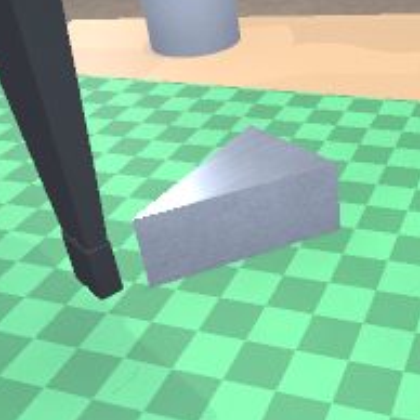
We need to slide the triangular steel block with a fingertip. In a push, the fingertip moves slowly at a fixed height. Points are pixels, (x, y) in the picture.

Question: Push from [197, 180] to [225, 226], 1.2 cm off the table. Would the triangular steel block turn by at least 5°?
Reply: Yes.

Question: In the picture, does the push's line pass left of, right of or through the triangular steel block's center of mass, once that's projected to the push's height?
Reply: Left of it

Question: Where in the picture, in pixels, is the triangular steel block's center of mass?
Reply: [248, 199]

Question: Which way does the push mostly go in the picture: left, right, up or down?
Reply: down
